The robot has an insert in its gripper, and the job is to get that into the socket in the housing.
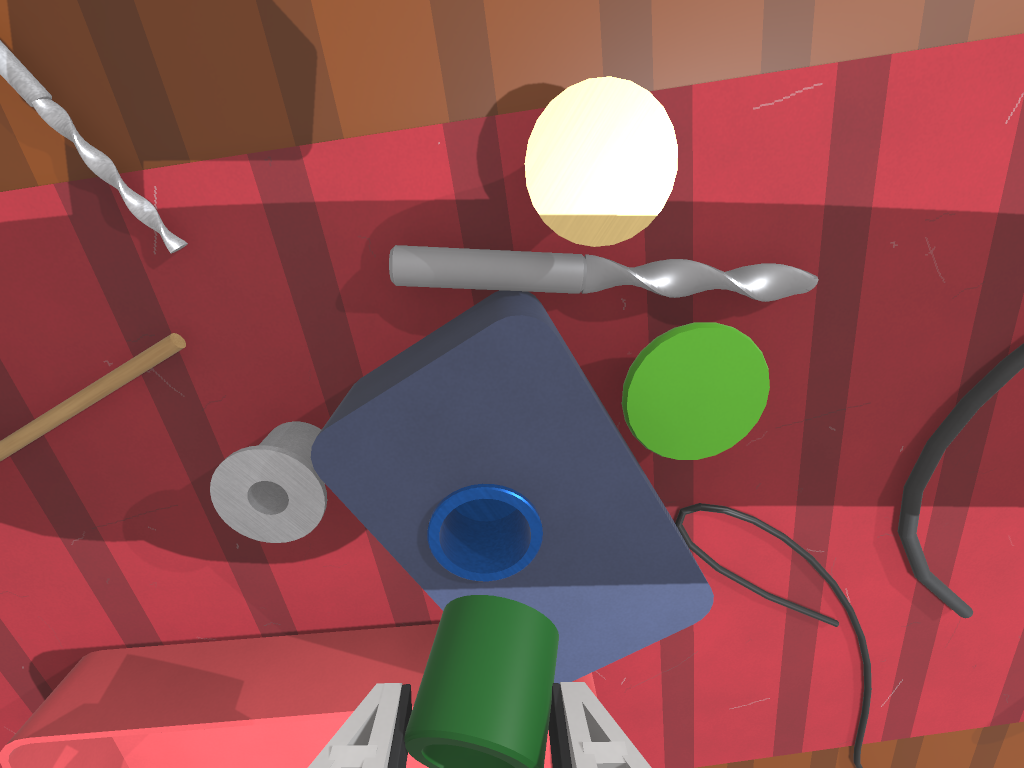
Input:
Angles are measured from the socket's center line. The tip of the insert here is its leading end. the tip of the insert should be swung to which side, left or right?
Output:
left
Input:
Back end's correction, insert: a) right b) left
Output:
a
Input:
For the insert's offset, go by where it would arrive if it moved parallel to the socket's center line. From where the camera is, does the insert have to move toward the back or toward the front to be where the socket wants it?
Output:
back
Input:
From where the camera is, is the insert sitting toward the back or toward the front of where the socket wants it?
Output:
front
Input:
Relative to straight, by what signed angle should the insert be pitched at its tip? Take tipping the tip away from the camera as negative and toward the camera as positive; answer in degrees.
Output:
-17°
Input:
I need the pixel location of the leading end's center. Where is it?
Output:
[500, 627]
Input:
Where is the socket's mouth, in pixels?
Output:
[485, 537]
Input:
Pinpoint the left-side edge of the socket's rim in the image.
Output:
[439, 538]
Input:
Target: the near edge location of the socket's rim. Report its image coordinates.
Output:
[484, 498]
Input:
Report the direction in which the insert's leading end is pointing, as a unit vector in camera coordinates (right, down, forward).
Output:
[0.19, -0.61, 0.77]
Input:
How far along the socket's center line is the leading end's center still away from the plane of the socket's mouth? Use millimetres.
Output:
29.6 mm
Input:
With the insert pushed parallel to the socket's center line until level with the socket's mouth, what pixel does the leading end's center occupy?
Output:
[497, 526]
